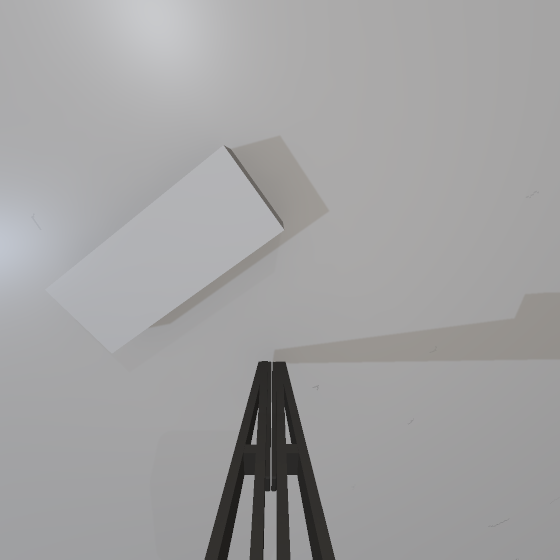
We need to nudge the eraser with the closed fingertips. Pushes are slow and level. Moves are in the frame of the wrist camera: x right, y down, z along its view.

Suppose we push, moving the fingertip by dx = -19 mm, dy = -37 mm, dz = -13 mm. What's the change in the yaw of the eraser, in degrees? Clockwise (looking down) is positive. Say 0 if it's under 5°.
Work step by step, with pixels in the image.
The push goes from (271, 367) to (199, 241).
In the image, it goes mostly up.
The center of mass is at (169, 254).
The push's line passes right of the center of mass.
Pushing up, right of the center of mass, turns it counterclockwise.
Answer: -21
